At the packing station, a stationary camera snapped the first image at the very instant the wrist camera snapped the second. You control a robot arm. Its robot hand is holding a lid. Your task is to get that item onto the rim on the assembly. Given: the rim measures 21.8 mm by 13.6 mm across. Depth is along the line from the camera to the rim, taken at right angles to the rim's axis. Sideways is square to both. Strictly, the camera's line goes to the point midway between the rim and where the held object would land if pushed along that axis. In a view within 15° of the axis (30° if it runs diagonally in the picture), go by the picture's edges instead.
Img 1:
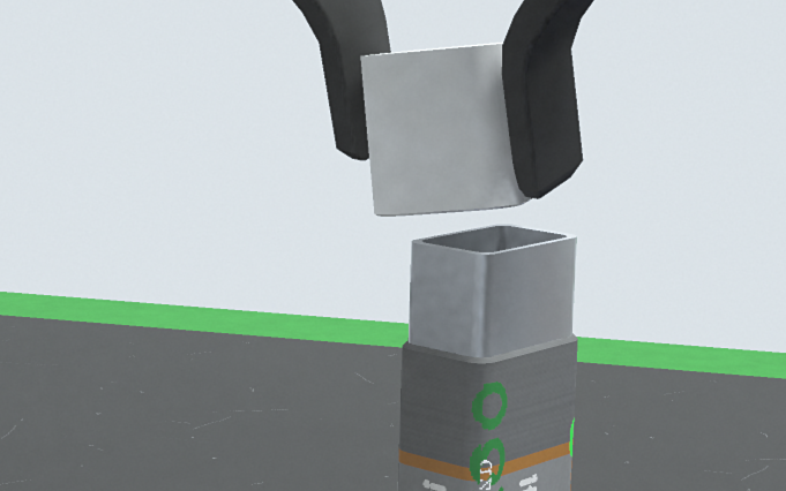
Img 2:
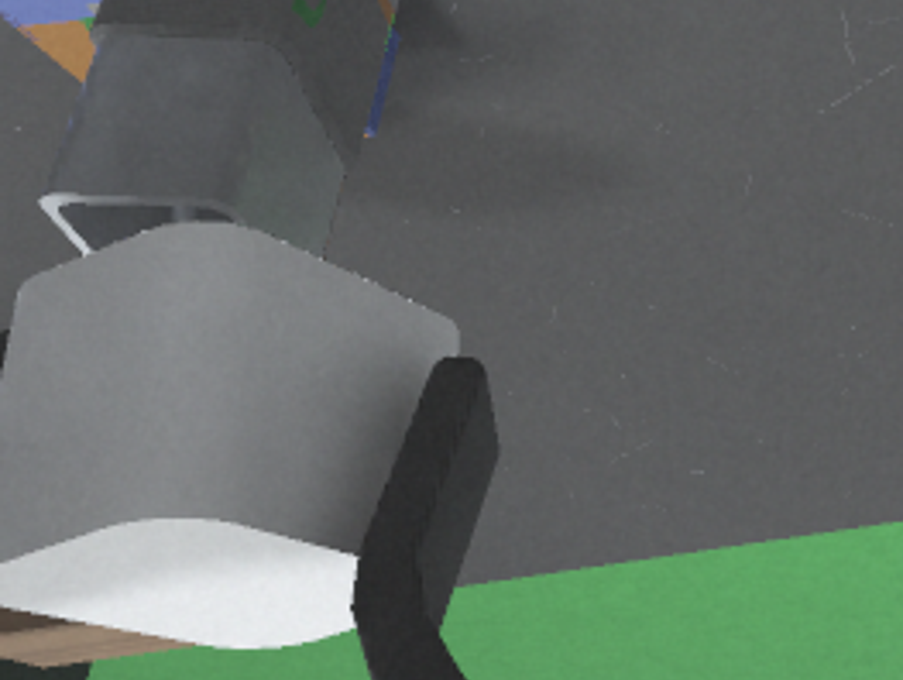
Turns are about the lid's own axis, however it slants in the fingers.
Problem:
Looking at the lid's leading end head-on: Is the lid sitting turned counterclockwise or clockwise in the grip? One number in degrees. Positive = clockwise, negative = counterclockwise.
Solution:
+28
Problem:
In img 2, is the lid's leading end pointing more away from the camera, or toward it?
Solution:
Away
